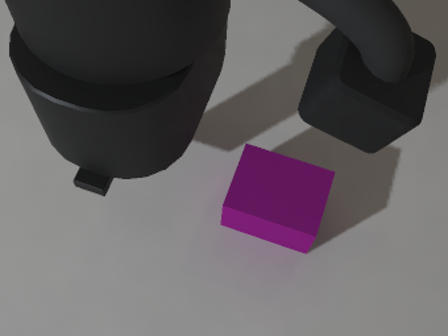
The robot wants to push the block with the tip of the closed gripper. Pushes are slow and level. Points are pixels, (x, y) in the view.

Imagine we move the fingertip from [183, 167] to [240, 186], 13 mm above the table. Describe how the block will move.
It slides along with almost no turn.
